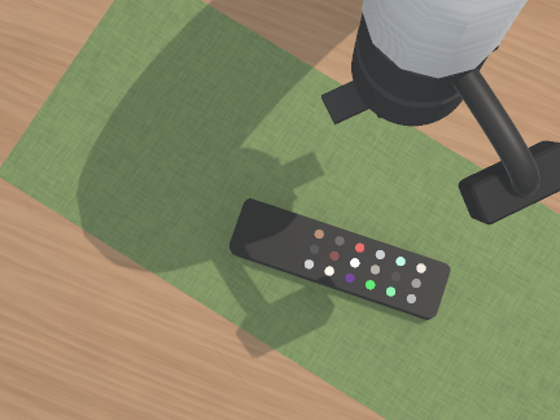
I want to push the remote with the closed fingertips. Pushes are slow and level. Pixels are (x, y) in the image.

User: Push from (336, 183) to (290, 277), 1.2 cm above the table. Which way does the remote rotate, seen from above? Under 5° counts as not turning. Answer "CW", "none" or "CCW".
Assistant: CCW

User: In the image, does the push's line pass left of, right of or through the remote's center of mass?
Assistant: Left of it

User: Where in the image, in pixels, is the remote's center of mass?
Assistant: (338, 259)

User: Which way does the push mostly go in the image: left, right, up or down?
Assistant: down
